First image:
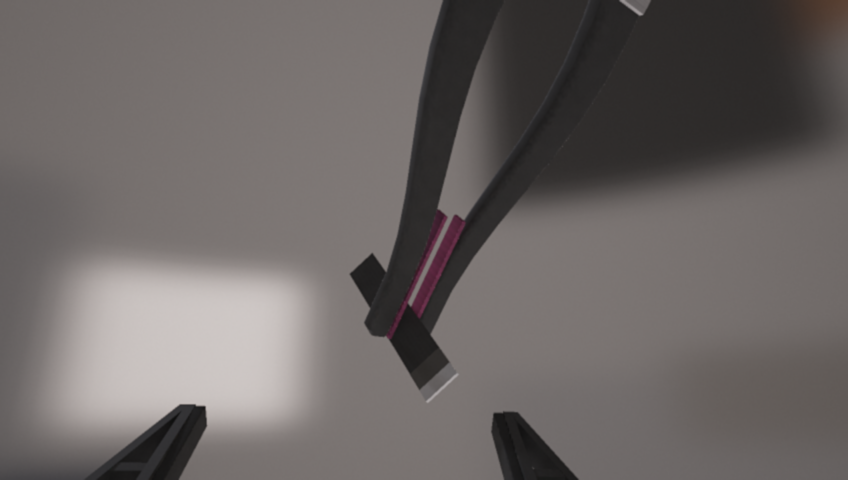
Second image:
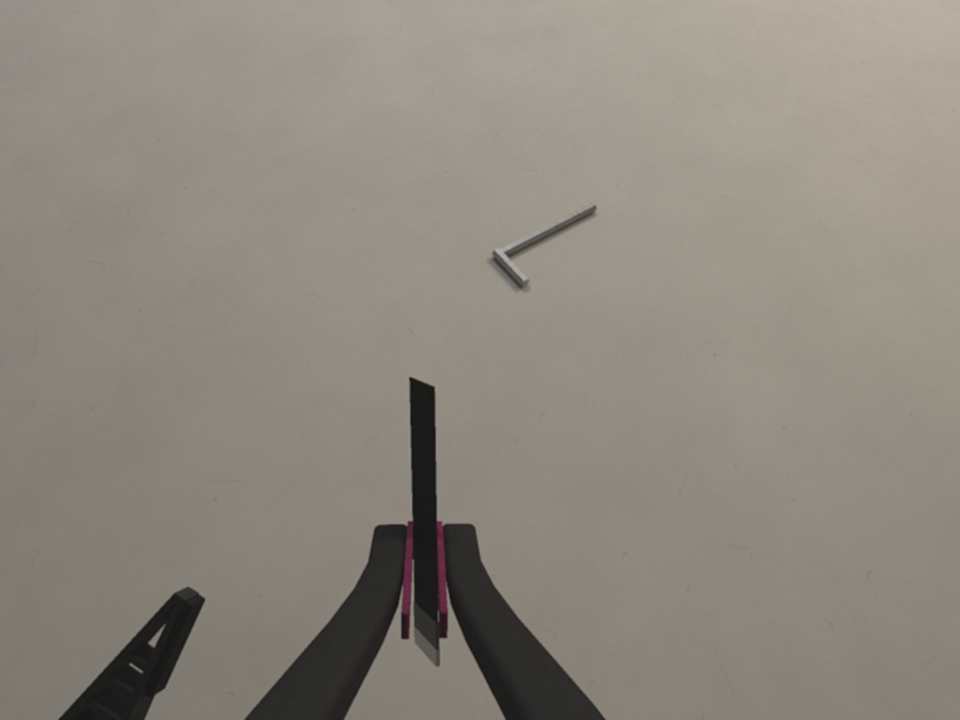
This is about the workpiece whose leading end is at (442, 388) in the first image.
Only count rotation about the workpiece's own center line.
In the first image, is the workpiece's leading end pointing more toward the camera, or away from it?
Toward

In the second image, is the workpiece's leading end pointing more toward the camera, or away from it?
Away

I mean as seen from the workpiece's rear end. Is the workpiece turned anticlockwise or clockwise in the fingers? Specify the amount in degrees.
Anticlockwise, 27°
